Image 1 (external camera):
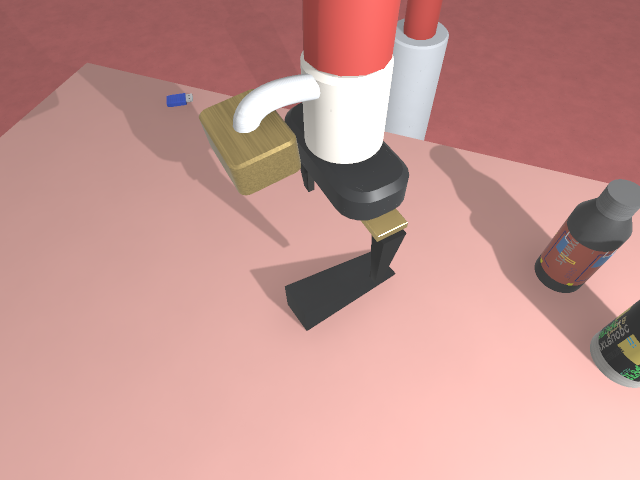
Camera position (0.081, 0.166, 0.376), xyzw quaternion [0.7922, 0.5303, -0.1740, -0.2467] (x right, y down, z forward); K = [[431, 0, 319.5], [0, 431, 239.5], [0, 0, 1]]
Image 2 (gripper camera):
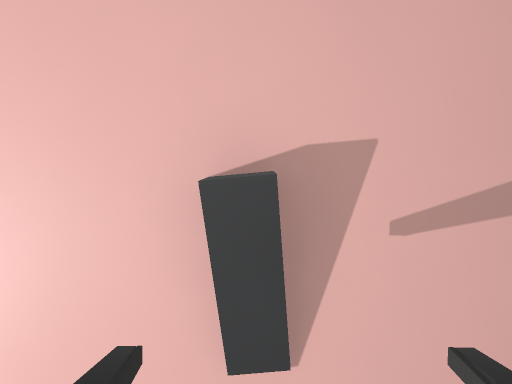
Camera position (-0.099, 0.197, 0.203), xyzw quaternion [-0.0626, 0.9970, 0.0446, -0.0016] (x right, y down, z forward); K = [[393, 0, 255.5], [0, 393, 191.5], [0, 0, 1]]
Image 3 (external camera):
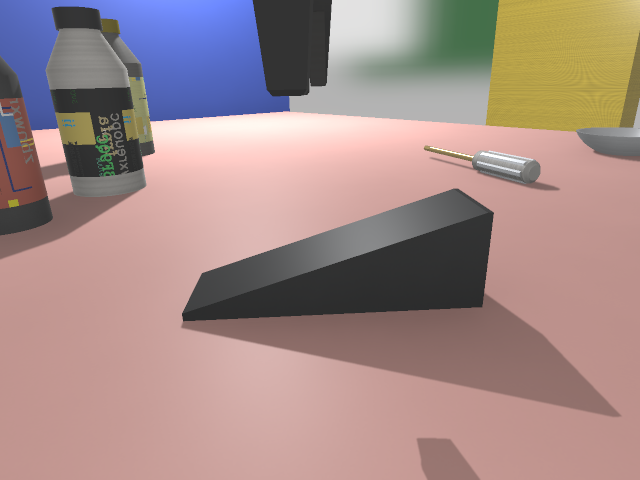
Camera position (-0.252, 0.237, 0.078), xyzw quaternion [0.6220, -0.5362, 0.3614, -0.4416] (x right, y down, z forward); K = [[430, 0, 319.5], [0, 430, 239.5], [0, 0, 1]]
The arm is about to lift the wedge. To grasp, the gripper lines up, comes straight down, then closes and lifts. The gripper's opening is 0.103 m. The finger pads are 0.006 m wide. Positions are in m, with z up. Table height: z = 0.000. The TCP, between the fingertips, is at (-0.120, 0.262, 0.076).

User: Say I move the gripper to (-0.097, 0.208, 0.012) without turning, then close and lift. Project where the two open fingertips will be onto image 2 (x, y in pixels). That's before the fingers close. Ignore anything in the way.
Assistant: (145, 177) and (356, 178)

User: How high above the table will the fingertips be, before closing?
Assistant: 0.012 m

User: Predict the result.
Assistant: It's held firmly, and lifts cleanly.

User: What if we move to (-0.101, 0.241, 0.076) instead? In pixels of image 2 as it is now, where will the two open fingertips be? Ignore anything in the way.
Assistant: (92, 286) and (401, 287)

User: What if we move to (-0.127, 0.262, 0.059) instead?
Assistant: (173, 334) and (445, 335)

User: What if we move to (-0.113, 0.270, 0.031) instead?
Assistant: (153, 320) and (381, 321)

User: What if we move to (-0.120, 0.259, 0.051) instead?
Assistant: (161, 317) and (418, 318)

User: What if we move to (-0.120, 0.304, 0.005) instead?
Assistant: (173, 362) and (368, 363)
